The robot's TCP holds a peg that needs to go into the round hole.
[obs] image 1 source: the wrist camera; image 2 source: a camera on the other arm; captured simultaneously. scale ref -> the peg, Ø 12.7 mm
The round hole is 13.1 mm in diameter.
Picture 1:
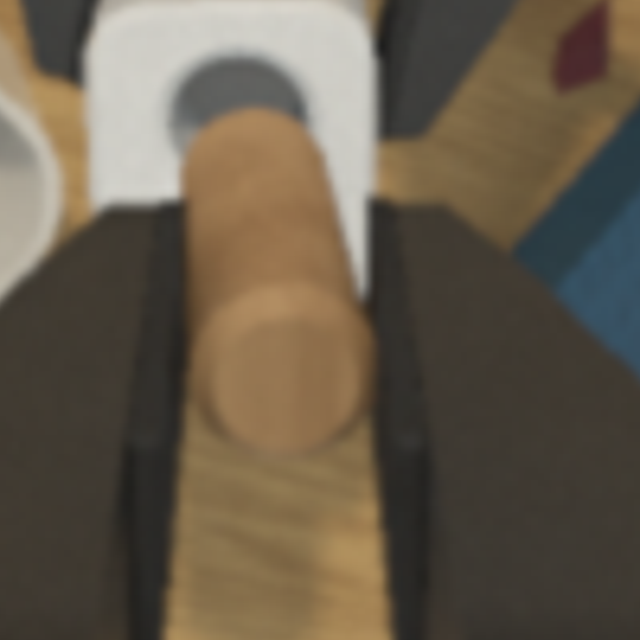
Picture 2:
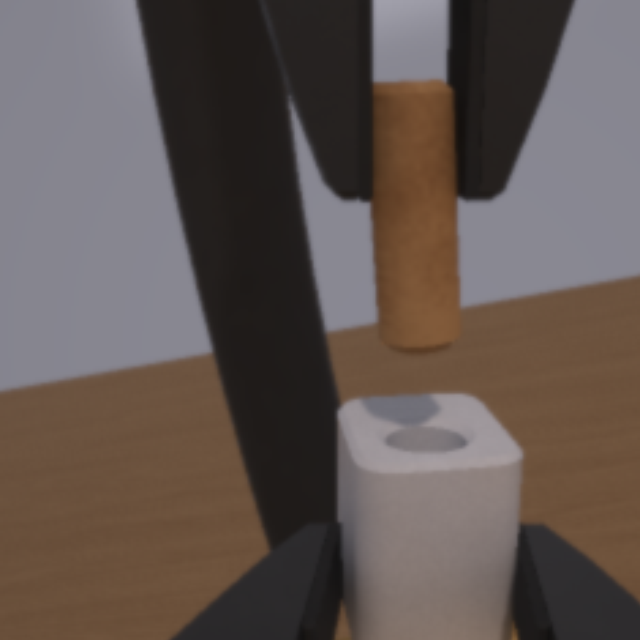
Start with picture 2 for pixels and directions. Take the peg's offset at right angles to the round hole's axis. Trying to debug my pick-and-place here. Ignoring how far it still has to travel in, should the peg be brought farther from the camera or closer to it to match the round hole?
Farther
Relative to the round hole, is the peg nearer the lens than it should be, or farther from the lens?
Nearer
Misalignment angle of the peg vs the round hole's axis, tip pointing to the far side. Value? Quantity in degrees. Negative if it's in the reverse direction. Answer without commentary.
1.1
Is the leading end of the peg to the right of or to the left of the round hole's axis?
Left
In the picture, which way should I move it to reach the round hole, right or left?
right
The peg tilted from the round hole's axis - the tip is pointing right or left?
Right
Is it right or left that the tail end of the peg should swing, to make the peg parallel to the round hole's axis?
Right
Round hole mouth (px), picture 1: [238, 129]
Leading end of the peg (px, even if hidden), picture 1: [252, 175]
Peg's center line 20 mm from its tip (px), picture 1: [268, 271]
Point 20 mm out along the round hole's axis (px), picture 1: [234, 212]
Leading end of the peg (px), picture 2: [420, 344]
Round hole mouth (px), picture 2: [426, 433]
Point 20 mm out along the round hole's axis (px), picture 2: [428, 311]
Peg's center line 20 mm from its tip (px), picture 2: [414, 213]
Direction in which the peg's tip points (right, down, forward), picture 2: [0.04, 0.95, 0.30]
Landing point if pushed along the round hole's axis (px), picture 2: [418, 437]
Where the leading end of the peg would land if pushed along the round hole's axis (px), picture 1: [254, 114]
